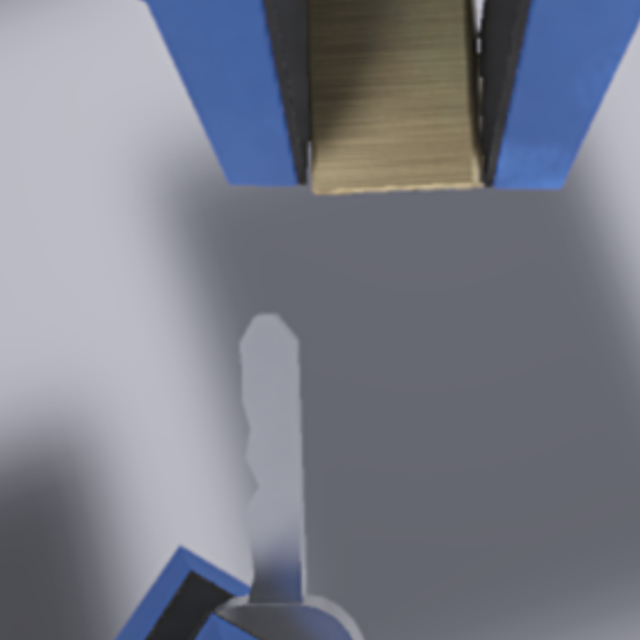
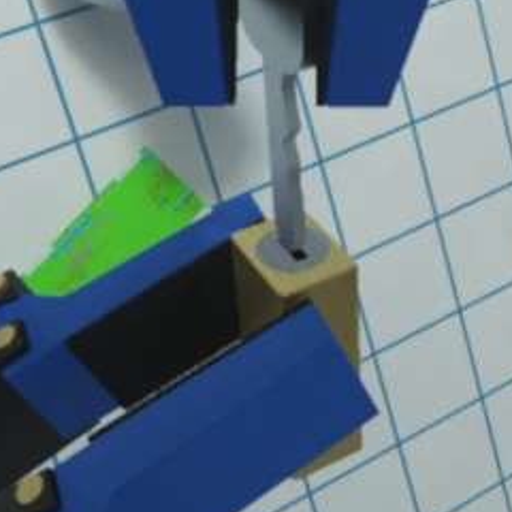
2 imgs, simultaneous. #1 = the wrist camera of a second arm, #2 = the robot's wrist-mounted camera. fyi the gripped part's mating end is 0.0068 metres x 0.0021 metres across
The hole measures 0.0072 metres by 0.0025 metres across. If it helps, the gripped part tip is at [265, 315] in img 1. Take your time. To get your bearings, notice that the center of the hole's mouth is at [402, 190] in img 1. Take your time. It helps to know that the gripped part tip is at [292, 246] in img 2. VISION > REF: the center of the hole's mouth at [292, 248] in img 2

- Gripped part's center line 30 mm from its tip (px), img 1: [274, 587]
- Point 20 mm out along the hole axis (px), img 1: [410, 357]
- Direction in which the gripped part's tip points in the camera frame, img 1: [-0.05, -0.99, 0.10]
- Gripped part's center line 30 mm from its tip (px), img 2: [280, 67]
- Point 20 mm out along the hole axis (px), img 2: [286, 148]
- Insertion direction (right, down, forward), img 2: [0.05, 0.90, 0.44]
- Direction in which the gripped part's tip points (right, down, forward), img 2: [0.05, 0.89, 0.44]
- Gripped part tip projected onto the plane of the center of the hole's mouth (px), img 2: [296, 317]
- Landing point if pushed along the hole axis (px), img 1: [262, 196]
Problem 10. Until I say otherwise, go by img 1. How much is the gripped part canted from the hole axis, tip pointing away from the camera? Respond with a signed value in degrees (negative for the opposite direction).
0
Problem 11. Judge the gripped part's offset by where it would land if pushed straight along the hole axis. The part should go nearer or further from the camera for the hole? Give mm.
Further, 4.6 mm.
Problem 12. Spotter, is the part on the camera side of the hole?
Yes
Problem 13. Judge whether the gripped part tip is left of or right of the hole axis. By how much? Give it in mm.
Left, 16.7 mm
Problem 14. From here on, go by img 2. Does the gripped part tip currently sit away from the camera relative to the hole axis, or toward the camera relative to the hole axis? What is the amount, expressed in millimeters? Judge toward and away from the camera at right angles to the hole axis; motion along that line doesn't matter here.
Toward, 17.3 mm
